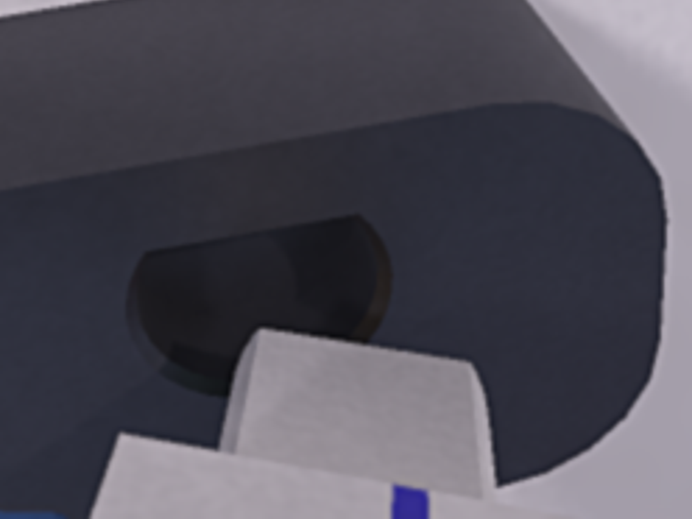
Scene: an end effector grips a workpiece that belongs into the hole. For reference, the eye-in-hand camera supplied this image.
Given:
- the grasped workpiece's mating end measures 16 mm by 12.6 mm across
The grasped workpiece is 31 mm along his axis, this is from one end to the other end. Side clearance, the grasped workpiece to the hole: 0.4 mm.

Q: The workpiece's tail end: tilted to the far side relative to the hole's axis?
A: No

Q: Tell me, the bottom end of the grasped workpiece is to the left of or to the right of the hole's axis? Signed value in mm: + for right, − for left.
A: 4.0

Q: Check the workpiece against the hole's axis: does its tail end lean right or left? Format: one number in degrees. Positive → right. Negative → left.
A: -13

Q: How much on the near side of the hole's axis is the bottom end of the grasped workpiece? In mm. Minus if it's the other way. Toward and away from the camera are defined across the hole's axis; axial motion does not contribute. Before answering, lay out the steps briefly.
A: Tip at (357, 410), hole at (260, 298)
Gap along the axis ≈ 6.9 mm
Pushed straight in, it lands at (330, 329)
Its miss has a component of 50.0 px to the far side
Scale that way ≈ 10.92 px/mm
Offset = 50.0 / 10.92 = 4.6 mm
So: -4.6

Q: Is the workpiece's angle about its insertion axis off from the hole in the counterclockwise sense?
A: No.

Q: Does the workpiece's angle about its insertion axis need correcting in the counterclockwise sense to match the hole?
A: Yes.

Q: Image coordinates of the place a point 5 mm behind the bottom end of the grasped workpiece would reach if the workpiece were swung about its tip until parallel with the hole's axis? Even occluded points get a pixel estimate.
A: (380, 476)

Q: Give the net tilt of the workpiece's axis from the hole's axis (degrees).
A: 23
